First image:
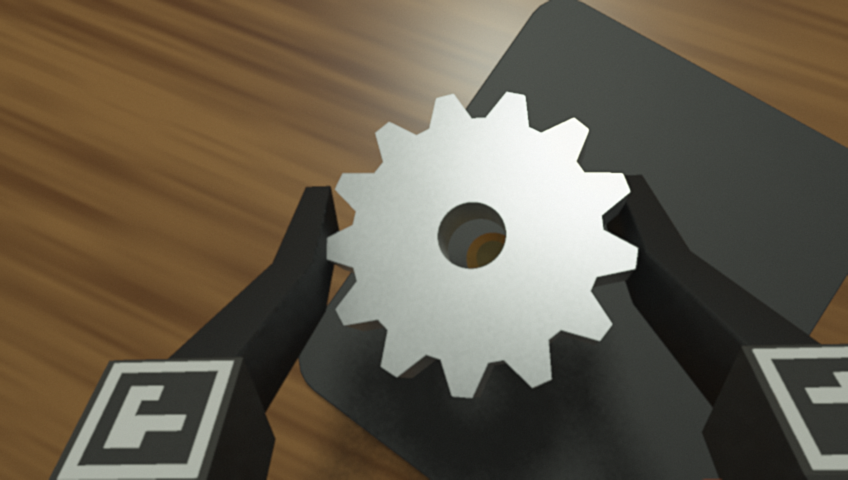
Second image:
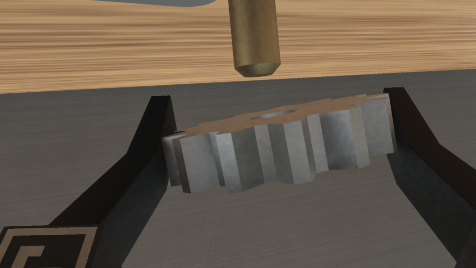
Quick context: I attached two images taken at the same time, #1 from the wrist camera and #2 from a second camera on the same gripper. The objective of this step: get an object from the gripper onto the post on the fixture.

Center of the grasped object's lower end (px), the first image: (479, 249)
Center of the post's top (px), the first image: (493, 257)
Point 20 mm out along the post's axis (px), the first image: (493, 240)
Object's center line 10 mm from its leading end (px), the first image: (472, 236)
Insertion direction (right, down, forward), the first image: [0.11, 0.16, 0.98]
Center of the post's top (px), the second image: (258, 75)
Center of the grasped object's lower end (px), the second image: (272, 114)
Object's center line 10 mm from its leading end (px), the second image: (280, 157)
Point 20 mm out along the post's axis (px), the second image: (266, 163)
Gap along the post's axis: 9.1 mm
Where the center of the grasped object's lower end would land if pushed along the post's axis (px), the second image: (269, 74)
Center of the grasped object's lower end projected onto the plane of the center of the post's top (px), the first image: (480, 256)
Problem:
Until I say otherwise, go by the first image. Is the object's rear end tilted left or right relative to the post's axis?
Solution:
Left
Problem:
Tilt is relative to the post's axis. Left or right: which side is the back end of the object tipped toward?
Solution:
Left
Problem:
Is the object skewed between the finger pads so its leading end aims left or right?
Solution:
Right
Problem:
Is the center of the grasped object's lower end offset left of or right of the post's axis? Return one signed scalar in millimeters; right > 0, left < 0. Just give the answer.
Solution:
-2.5
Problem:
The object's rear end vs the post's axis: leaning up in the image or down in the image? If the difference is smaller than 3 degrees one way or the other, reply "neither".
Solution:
Up
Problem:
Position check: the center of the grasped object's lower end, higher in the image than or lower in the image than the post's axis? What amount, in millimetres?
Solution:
0.2 mm higher
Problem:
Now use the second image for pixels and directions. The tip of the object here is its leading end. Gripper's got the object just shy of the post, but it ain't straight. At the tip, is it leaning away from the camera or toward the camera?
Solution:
Toward
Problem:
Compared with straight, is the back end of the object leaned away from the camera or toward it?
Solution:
Away from the camera
